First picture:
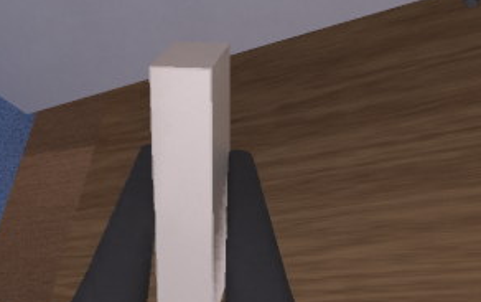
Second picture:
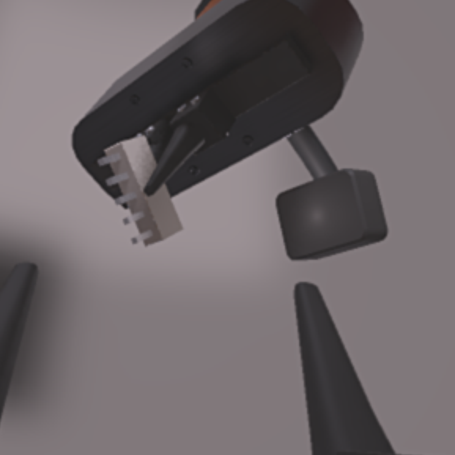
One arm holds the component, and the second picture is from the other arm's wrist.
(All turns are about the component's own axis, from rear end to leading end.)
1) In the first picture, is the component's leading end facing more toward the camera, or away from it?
Away

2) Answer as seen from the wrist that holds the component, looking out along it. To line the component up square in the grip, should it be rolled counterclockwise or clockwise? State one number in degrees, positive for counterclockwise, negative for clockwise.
-5

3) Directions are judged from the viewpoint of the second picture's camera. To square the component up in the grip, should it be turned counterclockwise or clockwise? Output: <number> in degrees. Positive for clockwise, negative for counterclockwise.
-5
